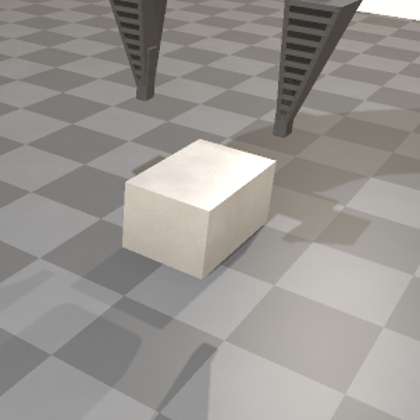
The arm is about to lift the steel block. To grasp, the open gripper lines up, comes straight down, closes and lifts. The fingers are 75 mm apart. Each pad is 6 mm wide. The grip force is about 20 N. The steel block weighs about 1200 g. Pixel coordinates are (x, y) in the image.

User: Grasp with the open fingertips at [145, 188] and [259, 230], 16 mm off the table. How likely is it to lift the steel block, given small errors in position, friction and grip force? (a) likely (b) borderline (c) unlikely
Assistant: a
